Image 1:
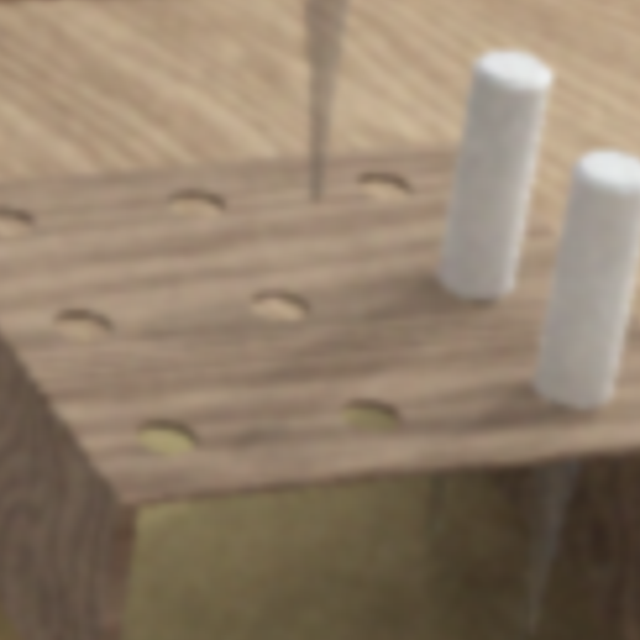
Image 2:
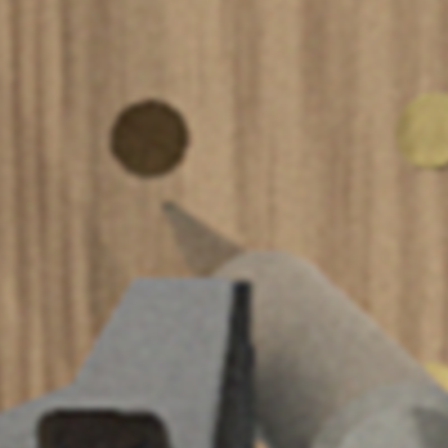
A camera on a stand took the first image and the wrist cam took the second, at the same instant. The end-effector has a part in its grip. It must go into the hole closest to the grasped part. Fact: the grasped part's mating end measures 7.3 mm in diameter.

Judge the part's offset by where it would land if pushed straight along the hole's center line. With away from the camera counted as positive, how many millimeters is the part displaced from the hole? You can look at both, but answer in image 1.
2 mm

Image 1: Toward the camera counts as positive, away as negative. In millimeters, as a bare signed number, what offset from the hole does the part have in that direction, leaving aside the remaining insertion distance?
-2

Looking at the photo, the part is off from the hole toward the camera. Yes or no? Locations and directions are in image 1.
No

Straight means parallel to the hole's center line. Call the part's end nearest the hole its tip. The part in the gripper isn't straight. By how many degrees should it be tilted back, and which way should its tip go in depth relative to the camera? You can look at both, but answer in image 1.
2.8°, tip away from the camera

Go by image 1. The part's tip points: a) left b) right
b

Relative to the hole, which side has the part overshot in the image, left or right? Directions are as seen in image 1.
Right
